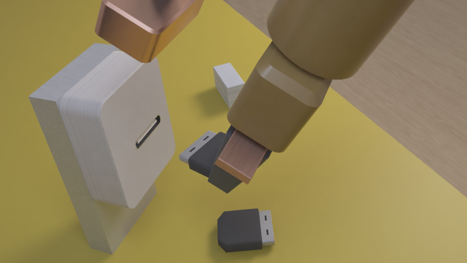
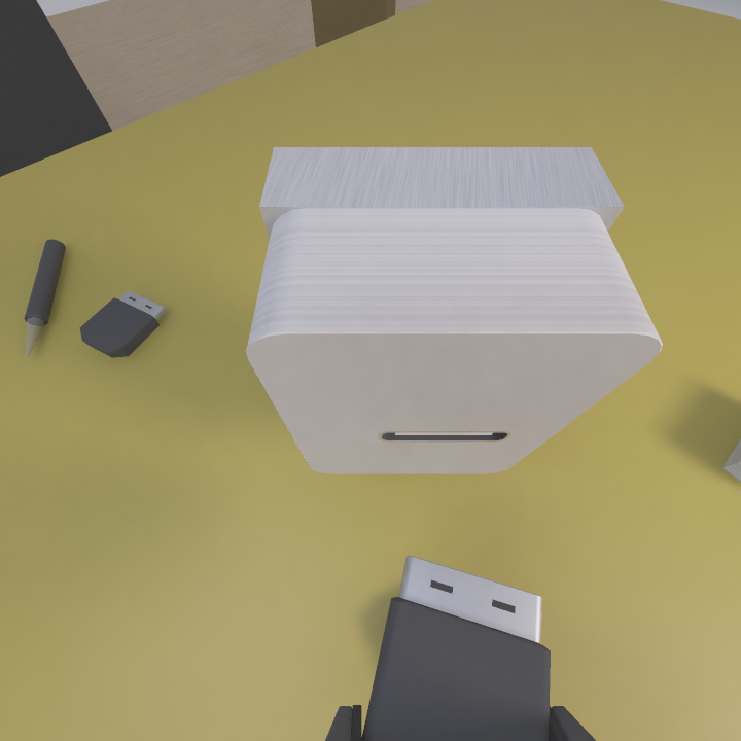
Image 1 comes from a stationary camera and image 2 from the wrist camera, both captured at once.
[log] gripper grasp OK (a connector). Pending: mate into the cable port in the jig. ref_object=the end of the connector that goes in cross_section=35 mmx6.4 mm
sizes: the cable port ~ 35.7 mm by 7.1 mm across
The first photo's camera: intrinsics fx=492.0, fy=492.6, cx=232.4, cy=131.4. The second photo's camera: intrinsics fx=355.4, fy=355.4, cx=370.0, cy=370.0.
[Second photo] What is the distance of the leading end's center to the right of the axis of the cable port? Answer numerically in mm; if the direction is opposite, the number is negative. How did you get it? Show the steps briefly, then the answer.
Leading end at [471, 574], cable port at [444, 436]
Gap along the axis ≈ 34.5 mm
Pushed straight in, it lands at [456, 447]
Its miss has a component of 10.6 px to the right
Scale that way ≈ 3.41 px/mm
Offset = 10.6 / 3.41 = 3.1 mm
Final answer: 3.1
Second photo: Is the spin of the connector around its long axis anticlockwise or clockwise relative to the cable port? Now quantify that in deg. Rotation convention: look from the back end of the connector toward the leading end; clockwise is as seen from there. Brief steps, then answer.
Across its leading end, its midline runs from [406, 554] to [539, 596]
Matched to the cable port, that would run from [406, 554] to [539, 596]
So it's rolled about 0°
Final answer: 0°
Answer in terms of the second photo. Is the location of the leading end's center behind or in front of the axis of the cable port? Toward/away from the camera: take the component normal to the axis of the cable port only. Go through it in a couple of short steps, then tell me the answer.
The second photo: leading end at [471, 574], cable port at [444, 436]
The first photo: leading end at [195, 145], cable port at [148, 131]
Let g be the gap along the axis, d the offset away from the second photo's camera, and s the offset to the right in the second photo
s ≈ 3.1 mm
In the second photo it looks 36.1 mm out along the axis: 0.95 g + 0.32 d - 0.01 s = 36.1
In the first photo it looks 3.6 mm across the axis (down is positive): 0.57 d - 0.82 s = 3.6
Solving: g = 34.4 mm, d = 10.8 mm
Final answer: behind
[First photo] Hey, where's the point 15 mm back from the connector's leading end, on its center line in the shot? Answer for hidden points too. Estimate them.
[210, 151]
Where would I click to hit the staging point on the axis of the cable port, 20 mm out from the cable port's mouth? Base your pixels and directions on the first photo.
[172, 135]
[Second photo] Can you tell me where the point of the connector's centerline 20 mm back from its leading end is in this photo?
[460, 668]
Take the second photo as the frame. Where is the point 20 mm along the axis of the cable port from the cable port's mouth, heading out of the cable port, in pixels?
[452, 510]
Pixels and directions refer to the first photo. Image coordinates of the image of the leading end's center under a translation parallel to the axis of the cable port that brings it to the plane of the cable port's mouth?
[154, 137]
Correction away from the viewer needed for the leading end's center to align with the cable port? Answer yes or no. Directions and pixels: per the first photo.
no
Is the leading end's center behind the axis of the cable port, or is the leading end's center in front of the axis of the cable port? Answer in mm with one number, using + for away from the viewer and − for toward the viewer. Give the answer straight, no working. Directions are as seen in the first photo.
10.6
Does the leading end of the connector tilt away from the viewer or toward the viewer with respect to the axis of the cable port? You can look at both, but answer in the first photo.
away
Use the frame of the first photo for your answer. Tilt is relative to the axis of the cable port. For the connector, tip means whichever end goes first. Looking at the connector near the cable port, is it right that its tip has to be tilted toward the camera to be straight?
Yes
